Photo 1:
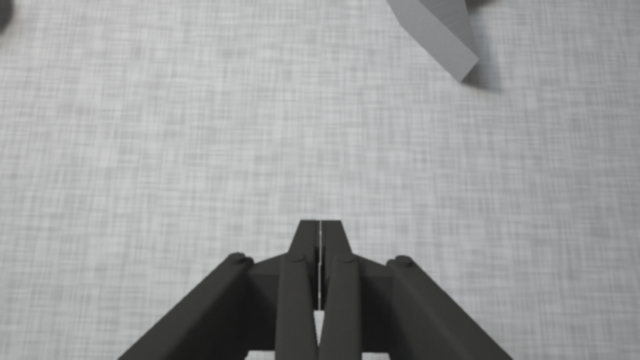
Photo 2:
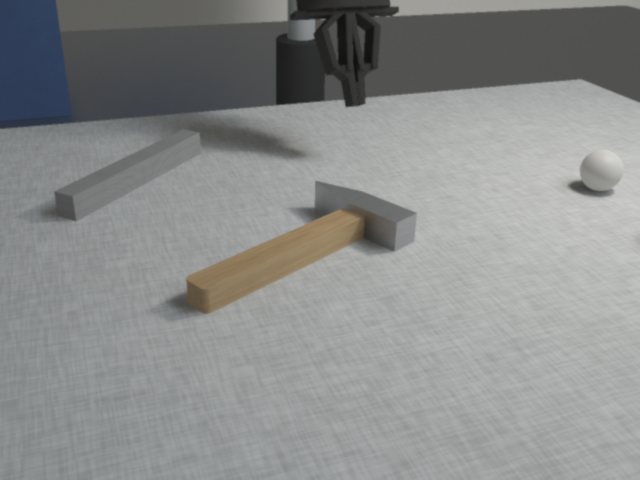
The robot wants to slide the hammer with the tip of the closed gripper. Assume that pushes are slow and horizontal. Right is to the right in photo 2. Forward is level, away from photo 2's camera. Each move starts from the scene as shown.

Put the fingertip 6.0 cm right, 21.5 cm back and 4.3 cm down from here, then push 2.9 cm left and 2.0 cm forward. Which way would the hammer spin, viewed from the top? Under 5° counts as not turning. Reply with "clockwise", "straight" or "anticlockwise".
straight

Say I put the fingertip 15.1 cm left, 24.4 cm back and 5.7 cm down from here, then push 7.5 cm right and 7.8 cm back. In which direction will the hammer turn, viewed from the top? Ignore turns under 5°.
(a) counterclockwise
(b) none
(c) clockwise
a

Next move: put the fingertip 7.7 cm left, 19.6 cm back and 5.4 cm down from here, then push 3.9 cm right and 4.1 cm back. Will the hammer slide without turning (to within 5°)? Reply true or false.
false

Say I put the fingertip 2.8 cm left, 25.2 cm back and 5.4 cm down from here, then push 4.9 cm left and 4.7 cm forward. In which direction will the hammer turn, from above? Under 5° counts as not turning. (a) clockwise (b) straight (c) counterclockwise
a

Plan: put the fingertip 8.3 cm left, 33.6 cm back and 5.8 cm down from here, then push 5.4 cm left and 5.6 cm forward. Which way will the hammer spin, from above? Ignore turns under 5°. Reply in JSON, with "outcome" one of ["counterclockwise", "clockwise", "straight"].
{"outcome": "clockwise"}

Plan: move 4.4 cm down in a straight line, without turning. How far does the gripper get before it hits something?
All the way
